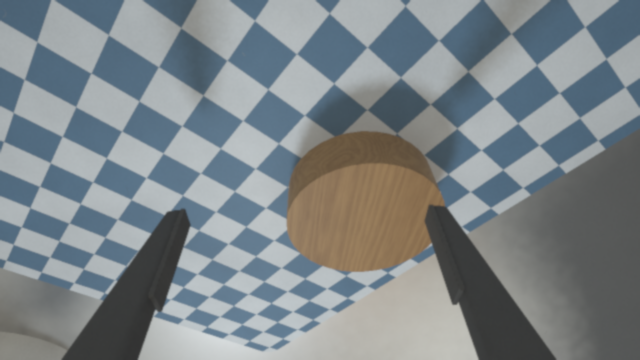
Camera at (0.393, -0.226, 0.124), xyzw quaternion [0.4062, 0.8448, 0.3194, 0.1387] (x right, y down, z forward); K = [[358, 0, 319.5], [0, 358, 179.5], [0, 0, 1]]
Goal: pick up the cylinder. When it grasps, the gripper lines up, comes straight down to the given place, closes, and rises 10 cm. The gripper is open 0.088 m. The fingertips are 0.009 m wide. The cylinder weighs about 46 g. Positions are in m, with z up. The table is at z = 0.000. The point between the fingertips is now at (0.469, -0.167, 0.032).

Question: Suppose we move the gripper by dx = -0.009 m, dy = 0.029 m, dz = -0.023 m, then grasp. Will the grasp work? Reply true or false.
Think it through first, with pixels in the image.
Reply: Open fingertips: (271, 194) and (471, 191)
Their height above the table: 0.009 m
Way in: clear.
The fingers overlap it by 0.012 m from their tips.
Width at the pads: 0.066 m
Once gripped, the pads press on it about 5° from head-on.
Weight: about 46 g
Center of mass: (362, 207), 0.007 m horizontally from the middle of where it's gripped
The pads can hold that.
Answer: true

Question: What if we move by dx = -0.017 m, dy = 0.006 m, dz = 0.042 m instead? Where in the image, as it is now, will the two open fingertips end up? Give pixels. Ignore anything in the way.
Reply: (196, 307) and (526, 300)

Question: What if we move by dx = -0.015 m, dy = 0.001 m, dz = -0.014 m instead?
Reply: (219, 168) and (450, 165)

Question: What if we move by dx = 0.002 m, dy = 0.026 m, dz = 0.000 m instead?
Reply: (248, 246) and (465, 242)

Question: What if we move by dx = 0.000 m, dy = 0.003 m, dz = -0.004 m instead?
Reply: (199, 211) and (428, 207)
